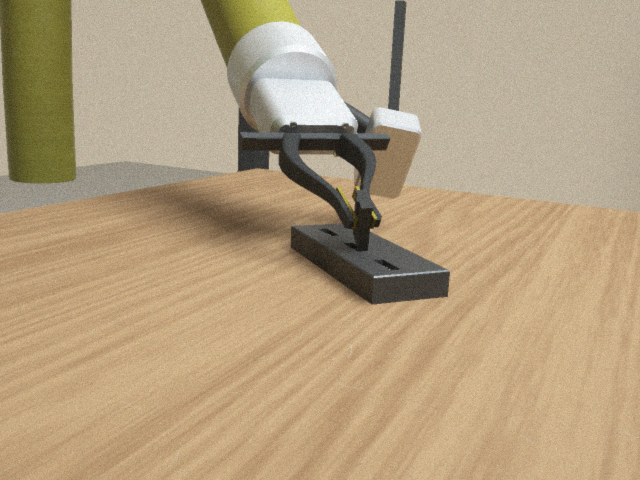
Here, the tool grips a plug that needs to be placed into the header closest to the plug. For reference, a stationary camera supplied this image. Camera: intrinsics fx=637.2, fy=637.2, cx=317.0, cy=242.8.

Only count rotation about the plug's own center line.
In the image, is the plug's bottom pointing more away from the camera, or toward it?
Away
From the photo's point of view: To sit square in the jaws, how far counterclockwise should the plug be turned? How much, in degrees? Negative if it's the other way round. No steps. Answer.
15
